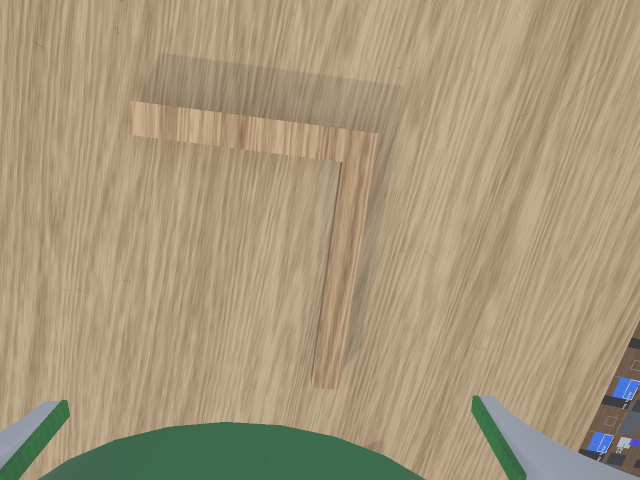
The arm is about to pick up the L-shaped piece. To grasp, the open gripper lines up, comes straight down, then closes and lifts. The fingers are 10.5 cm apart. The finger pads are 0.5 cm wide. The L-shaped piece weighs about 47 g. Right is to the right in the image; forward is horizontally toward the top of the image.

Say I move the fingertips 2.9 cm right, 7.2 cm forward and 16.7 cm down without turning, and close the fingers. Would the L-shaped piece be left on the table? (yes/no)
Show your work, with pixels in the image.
Open fingertips: (252, 120) and (429, 120)
Their height above the table: 0.1 cm
Way in: a finger hits the L-shaped piece at (247, 124).
Answer: yes

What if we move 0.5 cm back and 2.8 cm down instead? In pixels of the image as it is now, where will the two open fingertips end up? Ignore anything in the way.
(117, 366) and (439, 363)

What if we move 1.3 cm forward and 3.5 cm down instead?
(118, 306) and (435, 304)

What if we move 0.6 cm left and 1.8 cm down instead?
(81, 369) and (431, 366)

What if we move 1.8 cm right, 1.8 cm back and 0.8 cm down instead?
(156, 440) and (514, 436)

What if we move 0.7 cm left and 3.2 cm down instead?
(99, 346) and (416, 343)
